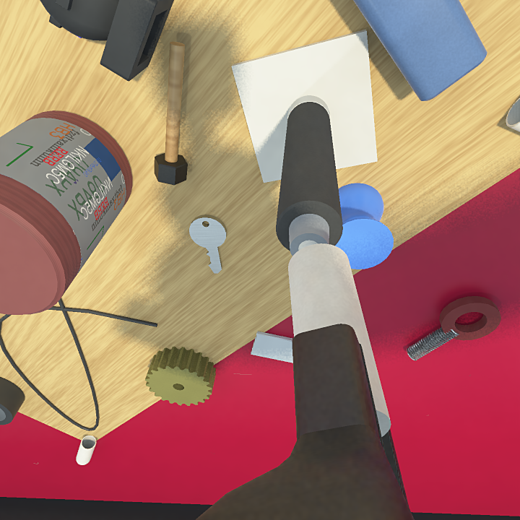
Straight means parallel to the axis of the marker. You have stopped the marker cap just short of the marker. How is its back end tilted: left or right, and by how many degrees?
Right, 5°
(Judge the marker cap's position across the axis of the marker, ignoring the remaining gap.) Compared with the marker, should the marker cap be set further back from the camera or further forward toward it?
Further back
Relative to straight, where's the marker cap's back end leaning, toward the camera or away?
It's leaning away from the camera.
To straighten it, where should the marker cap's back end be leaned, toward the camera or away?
It should be leaned toward the camera.
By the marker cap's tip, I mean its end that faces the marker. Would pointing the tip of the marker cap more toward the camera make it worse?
Yes
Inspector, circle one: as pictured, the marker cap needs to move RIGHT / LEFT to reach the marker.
Left
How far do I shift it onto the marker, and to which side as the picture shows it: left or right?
2.2 mm to the left
